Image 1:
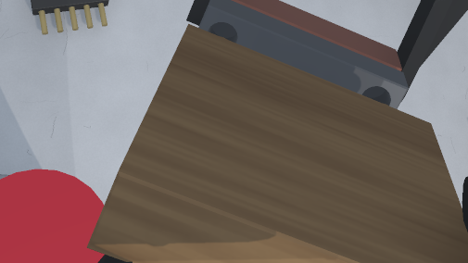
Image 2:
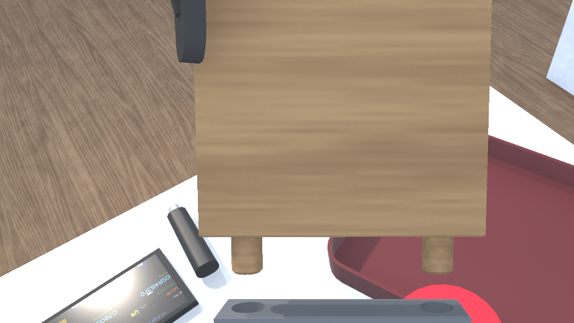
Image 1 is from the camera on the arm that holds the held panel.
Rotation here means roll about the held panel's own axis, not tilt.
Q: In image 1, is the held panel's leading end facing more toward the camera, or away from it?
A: Away
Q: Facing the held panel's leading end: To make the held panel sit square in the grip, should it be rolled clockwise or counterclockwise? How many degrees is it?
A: 25 degrees clockwise
